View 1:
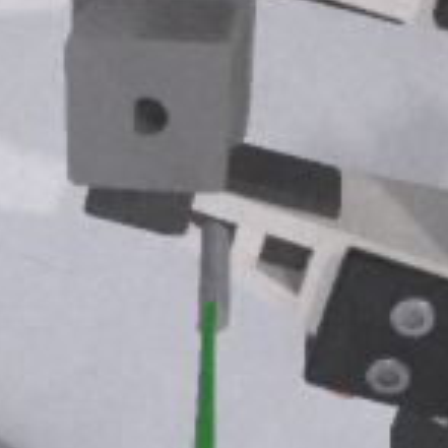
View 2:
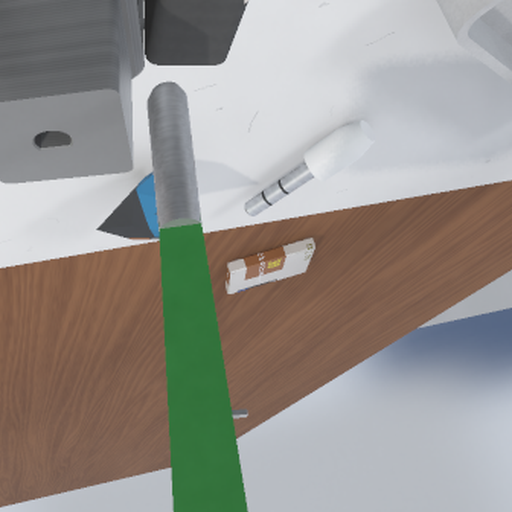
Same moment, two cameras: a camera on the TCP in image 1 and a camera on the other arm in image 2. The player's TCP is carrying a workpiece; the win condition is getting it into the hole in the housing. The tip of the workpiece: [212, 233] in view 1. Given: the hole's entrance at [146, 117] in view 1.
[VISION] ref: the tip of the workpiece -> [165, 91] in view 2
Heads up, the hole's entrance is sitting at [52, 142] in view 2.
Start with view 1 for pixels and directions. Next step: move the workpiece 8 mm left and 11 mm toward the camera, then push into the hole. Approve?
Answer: No. Swing the workpiece's tail end 3 deg left and 3 deg toward the camera, pivoting on its tip. Then make that move, and guide it straight in.
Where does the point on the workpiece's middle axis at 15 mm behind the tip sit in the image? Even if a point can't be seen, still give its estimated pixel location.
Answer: [208, 326]
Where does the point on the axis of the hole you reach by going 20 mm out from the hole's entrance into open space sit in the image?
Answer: [118, 221]
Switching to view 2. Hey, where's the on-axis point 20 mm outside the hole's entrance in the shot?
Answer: [50, 327]
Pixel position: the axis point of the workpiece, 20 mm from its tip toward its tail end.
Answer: [187, 295]
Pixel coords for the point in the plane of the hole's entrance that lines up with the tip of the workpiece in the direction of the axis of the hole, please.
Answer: [165, 89]
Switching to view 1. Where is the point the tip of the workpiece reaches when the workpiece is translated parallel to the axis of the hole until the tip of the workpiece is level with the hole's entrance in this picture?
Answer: [212, 231]
